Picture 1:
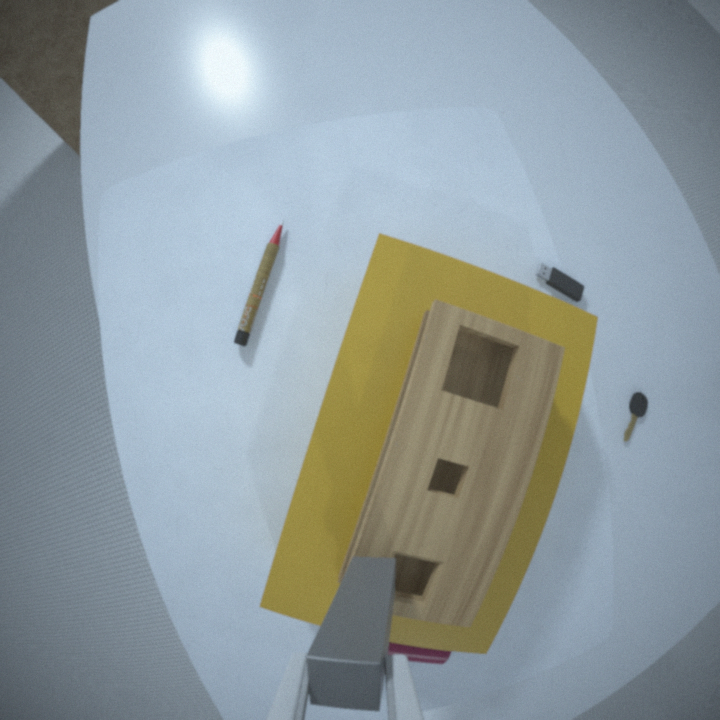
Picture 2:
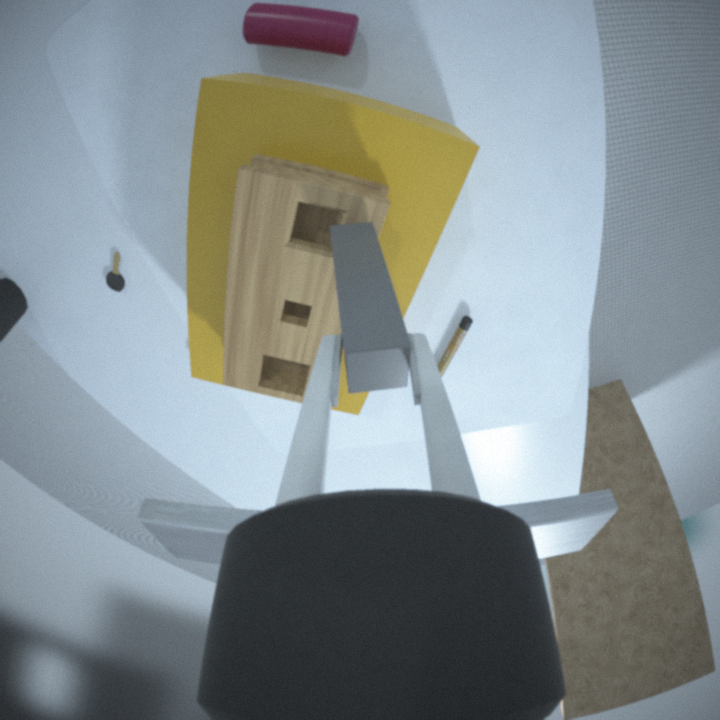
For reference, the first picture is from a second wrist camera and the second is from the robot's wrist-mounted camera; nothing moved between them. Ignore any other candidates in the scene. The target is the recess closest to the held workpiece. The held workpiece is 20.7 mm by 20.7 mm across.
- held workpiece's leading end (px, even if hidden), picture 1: (374, 575)
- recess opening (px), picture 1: (410, 580)
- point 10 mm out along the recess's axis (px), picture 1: (413, 589)
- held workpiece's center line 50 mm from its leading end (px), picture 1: (360, 626)
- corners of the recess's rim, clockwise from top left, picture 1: (395, 554), (440, 564), (424, 603), (380, 594)
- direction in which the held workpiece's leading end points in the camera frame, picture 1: [0.12, 0.16, 0.98]
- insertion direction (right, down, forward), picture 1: [-0.03, 0.10, 0.99]
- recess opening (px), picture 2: (315, 229)
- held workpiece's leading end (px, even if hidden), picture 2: (352, 241)
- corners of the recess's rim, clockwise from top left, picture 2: (296, 202), (344, 214), (332, 254), (288, 243)
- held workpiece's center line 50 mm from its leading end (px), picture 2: (364, 302)
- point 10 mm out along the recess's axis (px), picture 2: (312, 237)
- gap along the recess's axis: 4.1 mm
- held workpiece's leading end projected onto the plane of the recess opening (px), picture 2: (352, 237)
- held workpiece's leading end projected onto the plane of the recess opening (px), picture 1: (373, 572)
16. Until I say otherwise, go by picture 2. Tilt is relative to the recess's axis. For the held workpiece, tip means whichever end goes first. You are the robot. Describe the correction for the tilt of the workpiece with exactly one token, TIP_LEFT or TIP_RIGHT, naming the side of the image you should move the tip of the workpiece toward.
TIP_RIGHT
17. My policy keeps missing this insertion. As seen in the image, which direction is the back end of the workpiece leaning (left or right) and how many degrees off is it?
Right, 9 degrees
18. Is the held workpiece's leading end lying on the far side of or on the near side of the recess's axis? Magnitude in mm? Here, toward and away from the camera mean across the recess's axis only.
far side, 0.1 mm
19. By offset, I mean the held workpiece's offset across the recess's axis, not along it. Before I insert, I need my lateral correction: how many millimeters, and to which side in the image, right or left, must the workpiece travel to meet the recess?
19.6 mm, left
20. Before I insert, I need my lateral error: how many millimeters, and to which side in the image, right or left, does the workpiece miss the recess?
19.6 mm, right
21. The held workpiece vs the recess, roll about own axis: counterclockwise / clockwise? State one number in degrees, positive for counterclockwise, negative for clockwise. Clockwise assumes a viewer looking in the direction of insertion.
+18
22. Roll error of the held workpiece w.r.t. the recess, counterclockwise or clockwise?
counterclockwise
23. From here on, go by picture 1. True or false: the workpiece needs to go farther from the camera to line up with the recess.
True
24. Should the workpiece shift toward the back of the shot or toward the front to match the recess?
Toward the back
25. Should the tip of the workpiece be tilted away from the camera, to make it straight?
No
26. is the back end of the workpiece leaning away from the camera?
no
